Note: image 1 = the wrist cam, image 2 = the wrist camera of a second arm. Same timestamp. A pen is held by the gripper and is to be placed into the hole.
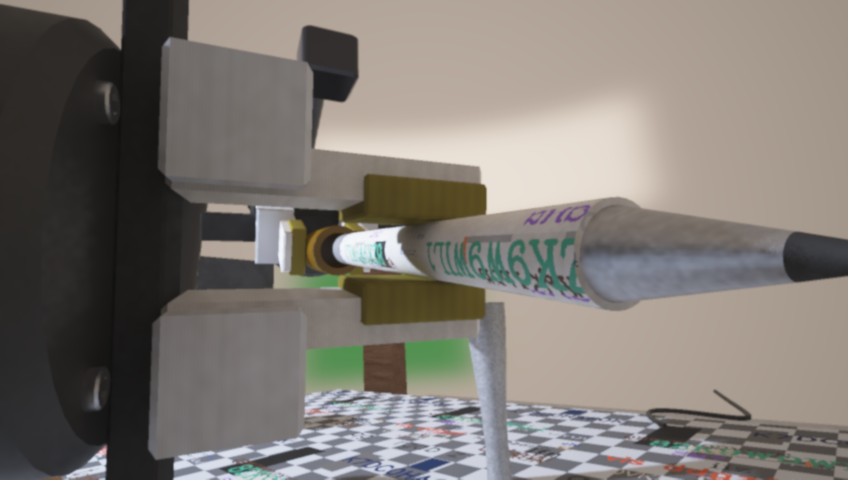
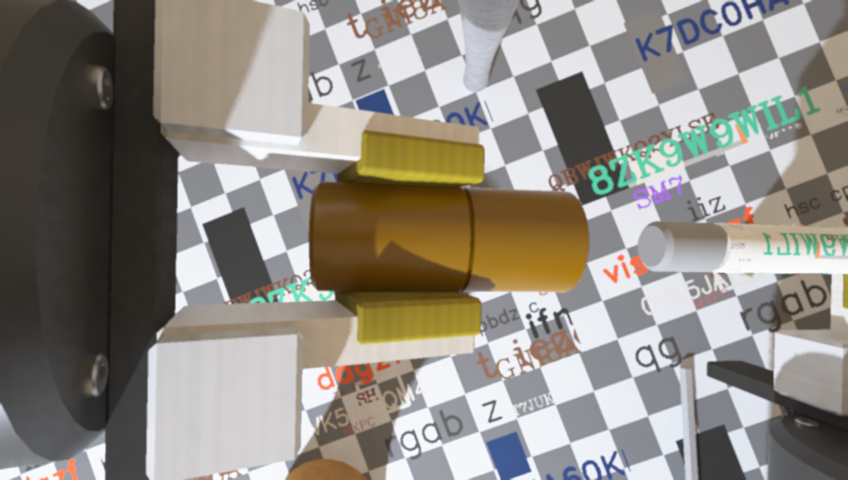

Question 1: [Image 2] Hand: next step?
It's lined up and straight, so push it straight in.
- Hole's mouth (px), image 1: (338, 250)
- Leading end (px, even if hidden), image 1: (347, 248)
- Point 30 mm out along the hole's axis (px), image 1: (355, 250)
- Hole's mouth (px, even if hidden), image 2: (563, 241)
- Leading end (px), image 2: (651, 246)
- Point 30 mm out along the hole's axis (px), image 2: (693, 244)
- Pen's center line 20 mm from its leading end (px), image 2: (733, 247)
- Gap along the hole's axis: 19 mm
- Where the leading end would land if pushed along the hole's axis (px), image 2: (564, 244)
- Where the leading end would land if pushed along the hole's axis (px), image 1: (337, 249)
